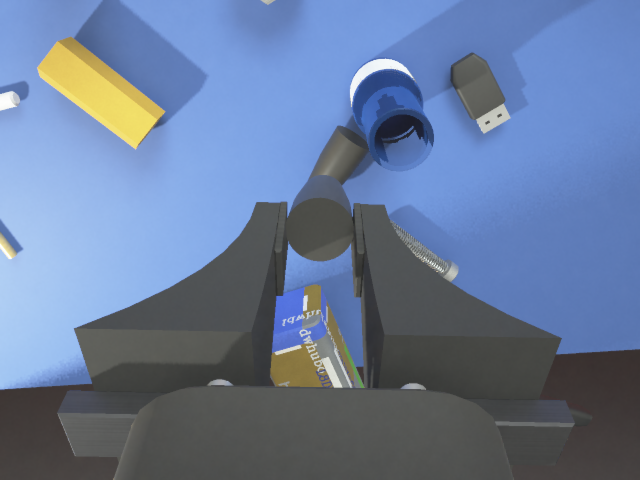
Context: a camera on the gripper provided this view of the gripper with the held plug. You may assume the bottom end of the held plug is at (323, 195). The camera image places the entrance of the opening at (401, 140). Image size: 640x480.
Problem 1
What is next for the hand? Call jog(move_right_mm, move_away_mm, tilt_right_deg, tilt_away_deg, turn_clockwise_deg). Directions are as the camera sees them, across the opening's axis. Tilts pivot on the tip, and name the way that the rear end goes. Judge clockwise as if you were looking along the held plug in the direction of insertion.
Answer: jog(29.5, -8.4, 1, 5, 0)
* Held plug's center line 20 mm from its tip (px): (321, 216)
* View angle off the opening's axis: 19°
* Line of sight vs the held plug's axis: 18°
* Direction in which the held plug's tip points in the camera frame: [0.04, -0.39, 0.92]
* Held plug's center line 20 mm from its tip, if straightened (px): (322, 221)
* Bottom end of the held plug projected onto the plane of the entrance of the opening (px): (323, 177)
